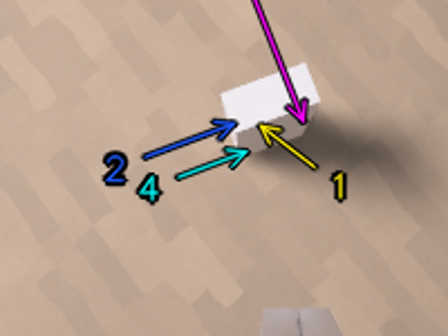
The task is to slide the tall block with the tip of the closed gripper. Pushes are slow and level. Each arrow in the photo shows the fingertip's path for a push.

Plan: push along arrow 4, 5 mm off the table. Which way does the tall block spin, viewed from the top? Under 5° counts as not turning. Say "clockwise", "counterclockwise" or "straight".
counterclockwise
